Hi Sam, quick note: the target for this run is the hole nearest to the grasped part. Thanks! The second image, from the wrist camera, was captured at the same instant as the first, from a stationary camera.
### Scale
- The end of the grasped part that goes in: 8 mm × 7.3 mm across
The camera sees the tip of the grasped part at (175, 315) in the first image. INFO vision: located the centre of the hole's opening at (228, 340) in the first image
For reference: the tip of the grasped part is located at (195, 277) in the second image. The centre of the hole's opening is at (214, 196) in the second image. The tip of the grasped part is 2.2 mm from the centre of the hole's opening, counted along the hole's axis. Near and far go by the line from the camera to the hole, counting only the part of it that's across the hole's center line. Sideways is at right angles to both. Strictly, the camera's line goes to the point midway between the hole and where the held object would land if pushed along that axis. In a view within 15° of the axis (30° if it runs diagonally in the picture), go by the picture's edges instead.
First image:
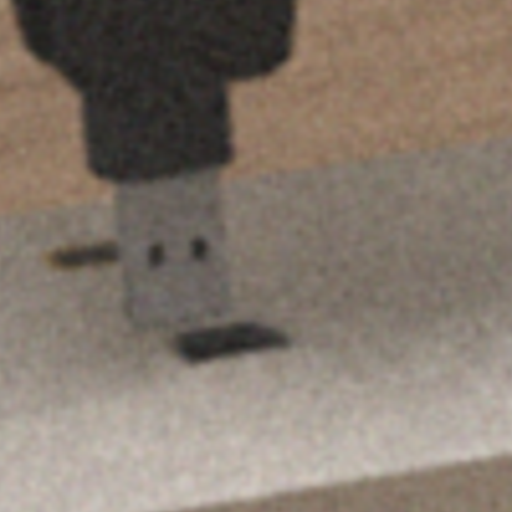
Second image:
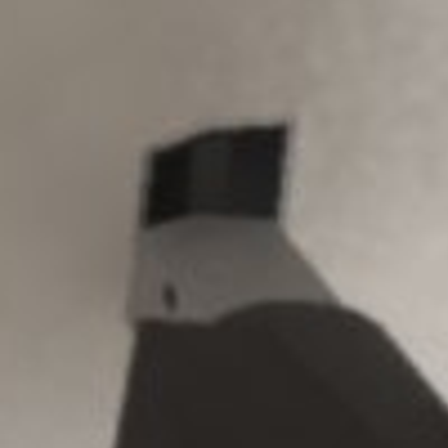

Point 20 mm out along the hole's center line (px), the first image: (214, 100)
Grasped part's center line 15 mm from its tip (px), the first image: (157, 131)
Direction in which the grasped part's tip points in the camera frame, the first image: [0.09, 0.99, 0.05]
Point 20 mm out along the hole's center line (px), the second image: (417, 390)
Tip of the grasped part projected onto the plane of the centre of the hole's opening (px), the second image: (177, 258)
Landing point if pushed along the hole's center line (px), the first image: (176, 341)
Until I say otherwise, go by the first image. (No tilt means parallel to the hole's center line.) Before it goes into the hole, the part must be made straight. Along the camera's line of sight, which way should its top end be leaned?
Toward the camera
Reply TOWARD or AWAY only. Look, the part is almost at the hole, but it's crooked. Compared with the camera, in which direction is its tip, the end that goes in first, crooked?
TOWARD
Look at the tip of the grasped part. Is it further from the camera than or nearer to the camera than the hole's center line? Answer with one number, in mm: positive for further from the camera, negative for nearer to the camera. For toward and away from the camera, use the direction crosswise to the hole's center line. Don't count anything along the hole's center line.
+0.8
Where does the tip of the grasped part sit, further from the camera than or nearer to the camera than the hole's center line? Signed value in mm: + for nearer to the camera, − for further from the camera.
-0.8
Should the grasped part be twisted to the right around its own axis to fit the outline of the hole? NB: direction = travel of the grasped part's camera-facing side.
Yes
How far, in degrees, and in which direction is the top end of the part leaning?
2° to the left
